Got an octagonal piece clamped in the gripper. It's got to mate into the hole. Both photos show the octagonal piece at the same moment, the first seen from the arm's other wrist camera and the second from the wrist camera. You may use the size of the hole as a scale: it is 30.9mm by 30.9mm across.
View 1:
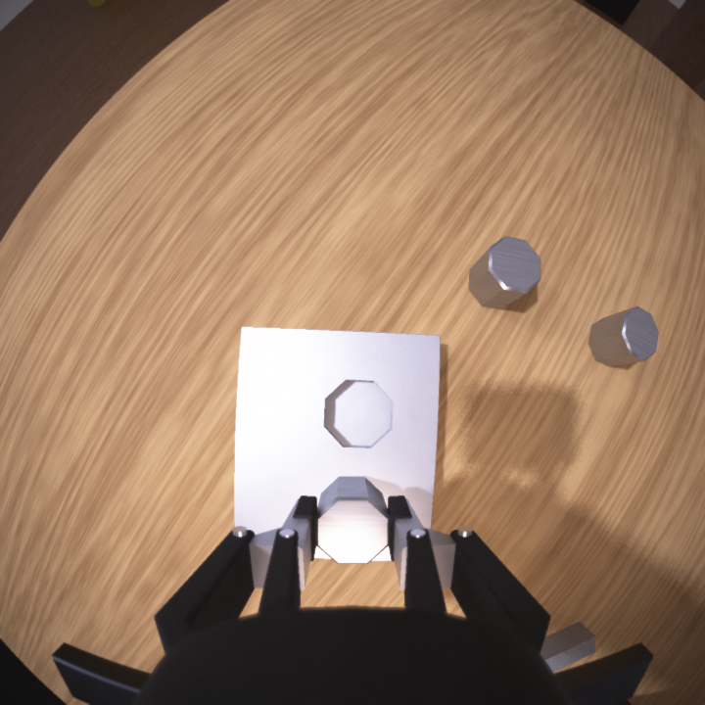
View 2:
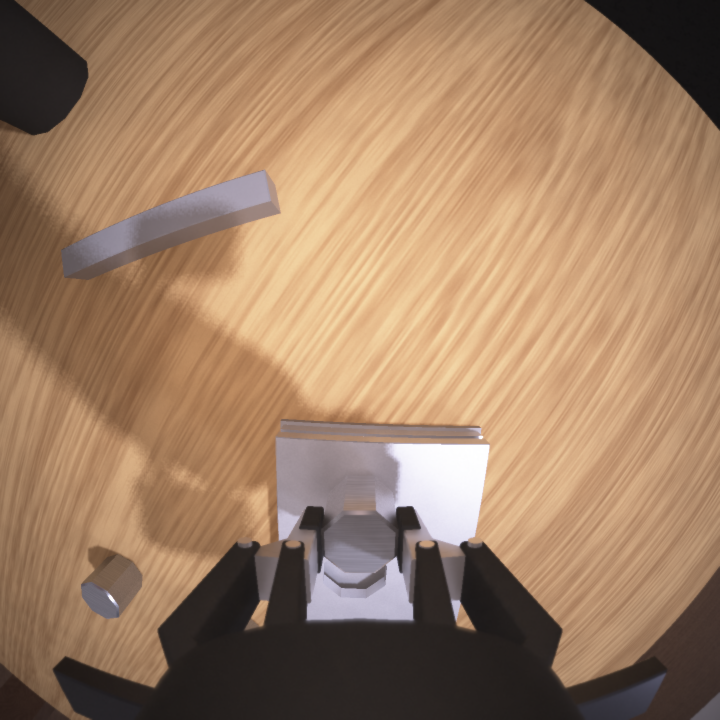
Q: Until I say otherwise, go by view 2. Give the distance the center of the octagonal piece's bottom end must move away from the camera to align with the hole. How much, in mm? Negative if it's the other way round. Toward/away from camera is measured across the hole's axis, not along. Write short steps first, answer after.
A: Leading end at (361, 502), hole at (354, 575)
Gap along the axis ≈ 0.5 mm
Pushed straight in, it lands at (361, 502)
Its miss has a component of 73.1 px toward the camera
Scale that way ≈ 1.73 px/mm
Offset = 73.1 / 1.73 = 42.3 mm
Answer: +42.3
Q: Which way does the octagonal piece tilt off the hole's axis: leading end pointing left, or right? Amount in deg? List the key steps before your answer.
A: Leading end at (361, 502)
30 mm back along its center line: (359, 537)
If it were straight, that would be at (361, 538)
The difference has a component of 1.3 px left
At about 2.68 px/mm, that's 1.3 / 2.68 = 0.5 mm
Its tail end leans asin(0.5 / 30) = 1° that way, so its leading end points right
Answer: Right, 1°
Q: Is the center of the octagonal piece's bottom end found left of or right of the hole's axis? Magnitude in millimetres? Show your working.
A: Leading end at (361, 502), hole at (354, 575)
Gap along the axis ≈ 0.5 mm
Pushed straight in, it lands at (361, 502)
Its miss has a component of 5.7 px right
Scale that way ≈ 2.15 px/mm
Offset = 5.7 / 2.15 = 2.7 mm
Answer: Right, 2.7 mm
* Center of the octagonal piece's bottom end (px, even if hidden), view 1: (351, 504)
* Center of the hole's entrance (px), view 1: (358, 413)
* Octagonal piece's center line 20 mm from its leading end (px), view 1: (352, 519)
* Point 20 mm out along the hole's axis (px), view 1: (359, 416)
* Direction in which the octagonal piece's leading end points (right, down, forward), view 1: [-0.02, 0.09, 1.00]
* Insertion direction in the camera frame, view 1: [0.00, 0.12, 0.99]
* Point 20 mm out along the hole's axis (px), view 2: (354, 601)
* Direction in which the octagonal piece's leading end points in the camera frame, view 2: [0.02, -0.09, 1.00]
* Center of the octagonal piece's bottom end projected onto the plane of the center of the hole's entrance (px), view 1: (351, 504)
